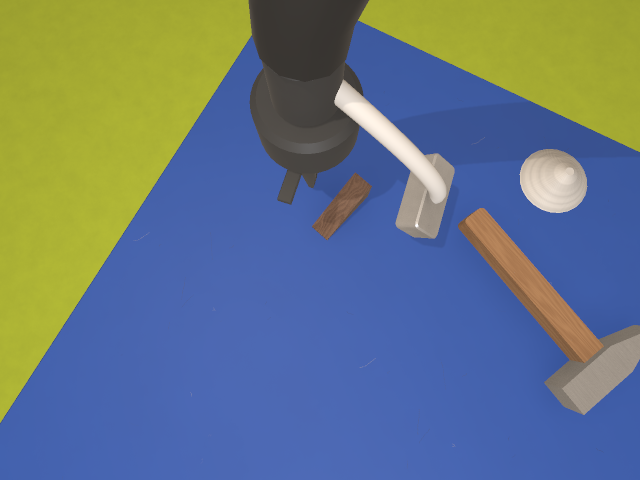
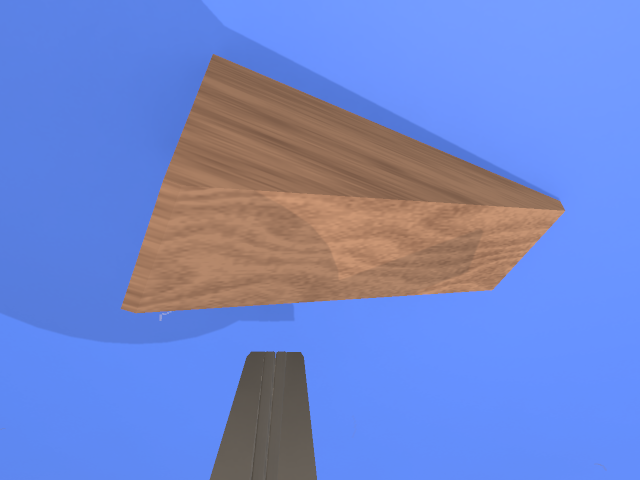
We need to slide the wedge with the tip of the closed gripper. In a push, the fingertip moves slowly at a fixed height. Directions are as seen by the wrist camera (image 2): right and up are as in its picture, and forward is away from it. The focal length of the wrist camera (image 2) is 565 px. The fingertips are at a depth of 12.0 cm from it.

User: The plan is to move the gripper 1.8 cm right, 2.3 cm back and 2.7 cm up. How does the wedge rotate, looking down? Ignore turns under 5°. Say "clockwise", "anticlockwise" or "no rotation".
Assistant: anticlockwise
